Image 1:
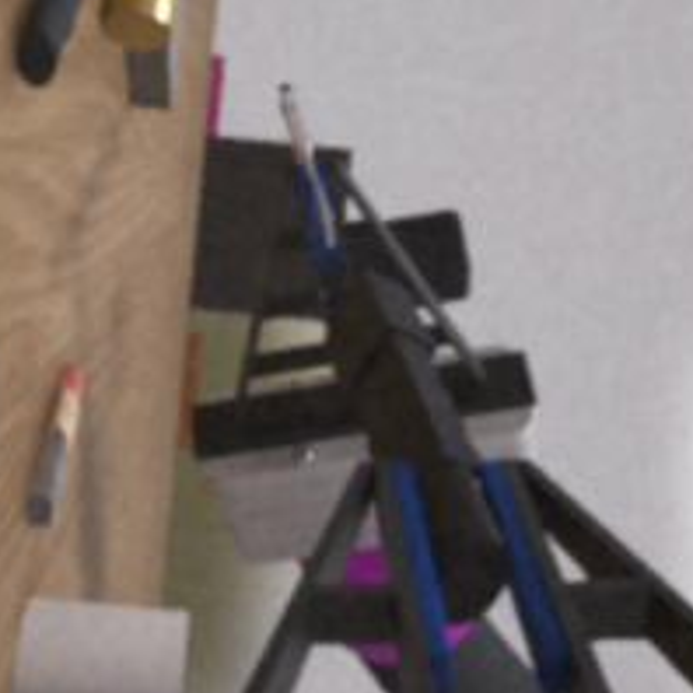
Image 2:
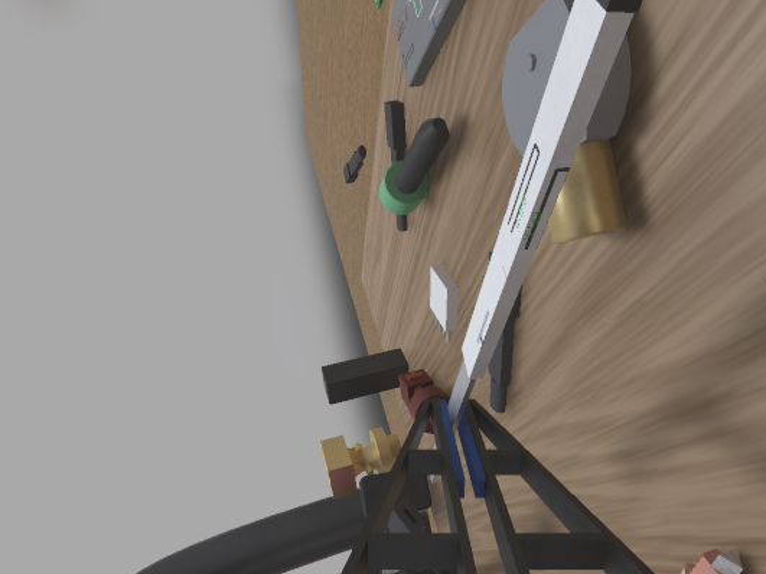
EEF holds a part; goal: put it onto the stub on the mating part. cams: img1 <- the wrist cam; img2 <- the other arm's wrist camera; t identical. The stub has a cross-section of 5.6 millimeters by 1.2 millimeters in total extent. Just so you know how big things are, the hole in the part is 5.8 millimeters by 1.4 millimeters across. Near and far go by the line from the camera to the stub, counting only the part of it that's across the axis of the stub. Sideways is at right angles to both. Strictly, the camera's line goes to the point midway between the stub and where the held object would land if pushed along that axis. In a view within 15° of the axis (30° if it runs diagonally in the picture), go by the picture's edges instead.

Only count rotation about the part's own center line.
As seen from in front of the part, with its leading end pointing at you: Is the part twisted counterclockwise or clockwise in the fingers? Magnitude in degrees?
counterclockwise, 29°
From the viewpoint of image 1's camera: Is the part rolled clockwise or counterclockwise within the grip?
clockwise
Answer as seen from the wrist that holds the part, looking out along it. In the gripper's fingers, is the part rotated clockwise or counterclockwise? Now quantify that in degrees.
clockwise, 29°
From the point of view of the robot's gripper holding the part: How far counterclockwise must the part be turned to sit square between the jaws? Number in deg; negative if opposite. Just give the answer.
29
